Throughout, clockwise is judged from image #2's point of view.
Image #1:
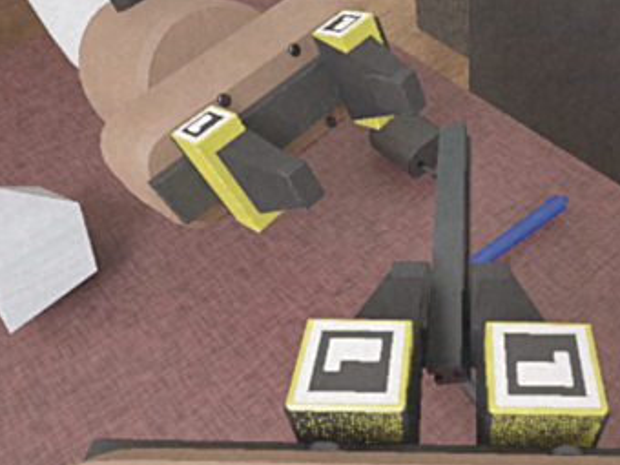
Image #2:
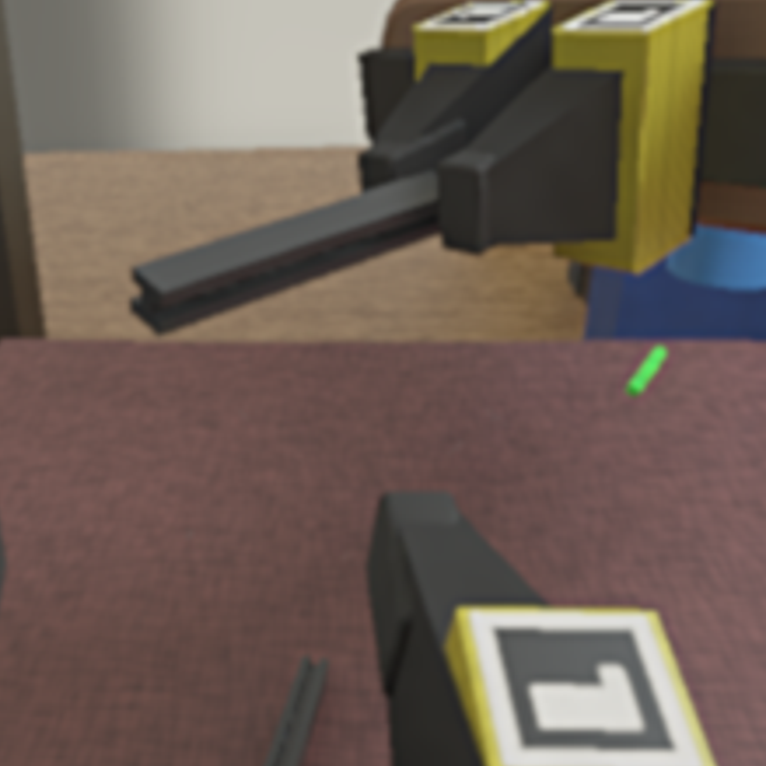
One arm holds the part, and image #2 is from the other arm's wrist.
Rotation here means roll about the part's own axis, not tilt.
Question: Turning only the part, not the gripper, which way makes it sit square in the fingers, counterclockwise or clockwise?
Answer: counterclockwise

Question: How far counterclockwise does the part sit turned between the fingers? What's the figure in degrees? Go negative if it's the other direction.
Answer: -18
